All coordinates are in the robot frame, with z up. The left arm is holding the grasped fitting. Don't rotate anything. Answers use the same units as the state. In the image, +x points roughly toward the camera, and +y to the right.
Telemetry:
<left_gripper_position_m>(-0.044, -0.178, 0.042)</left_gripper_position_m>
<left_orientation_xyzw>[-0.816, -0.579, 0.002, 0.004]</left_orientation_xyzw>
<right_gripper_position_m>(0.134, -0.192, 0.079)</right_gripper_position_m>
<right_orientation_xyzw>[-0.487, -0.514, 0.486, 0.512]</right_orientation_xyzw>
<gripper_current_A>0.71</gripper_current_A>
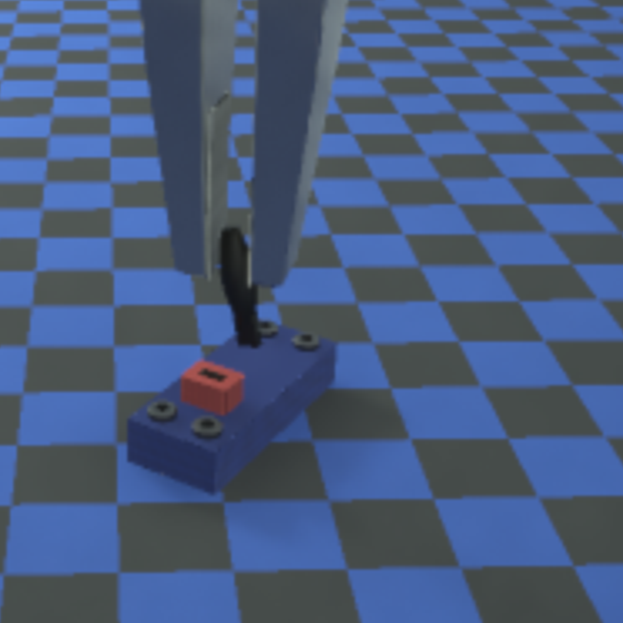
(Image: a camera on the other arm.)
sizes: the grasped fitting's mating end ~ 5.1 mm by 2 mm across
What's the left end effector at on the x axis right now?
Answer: -0.044 m

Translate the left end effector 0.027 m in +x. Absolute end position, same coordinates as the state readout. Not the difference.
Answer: (-0.017, -0.178, 0.042)

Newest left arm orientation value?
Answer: [-0.816, -0.579, 0.002, 0.004]
